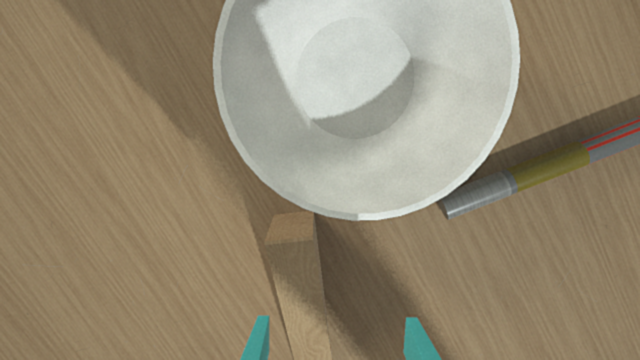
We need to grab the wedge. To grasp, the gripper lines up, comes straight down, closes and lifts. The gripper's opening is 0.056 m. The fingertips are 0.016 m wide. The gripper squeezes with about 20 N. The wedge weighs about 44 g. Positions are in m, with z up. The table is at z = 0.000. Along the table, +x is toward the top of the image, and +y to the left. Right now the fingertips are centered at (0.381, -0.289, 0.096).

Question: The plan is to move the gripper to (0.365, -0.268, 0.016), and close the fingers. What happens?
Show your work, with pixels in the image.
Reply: Open fingertips: (252, 279) and (341, 281)
Their height above the table: 0.016 m
Way in: clear.
The fingers overlap it by 0.020 m from their tips.
Width at the pads: 0.027 m
Once gripped, the pads press on it about 5° from head-on.
Weight: about 44 g
Center of mass: (300, 280), 0.001 m horizontally from the middle of where it's gripped
The pads can hold that.
Answer: It's held firmly, and lifts cleanly.

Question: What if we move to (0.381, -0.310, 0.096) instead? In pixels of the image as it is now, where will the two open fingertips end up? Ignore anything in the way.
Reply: (318, 333) and (453, 335)

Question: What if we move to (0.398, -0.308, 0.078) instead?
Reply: (314, 275) and (438, 277)

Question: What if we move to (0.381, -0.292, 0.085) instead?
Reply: (279, 318) and (405, 320)

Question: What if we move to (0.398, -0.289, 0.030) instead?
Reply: (281, 237) and (379, 239)
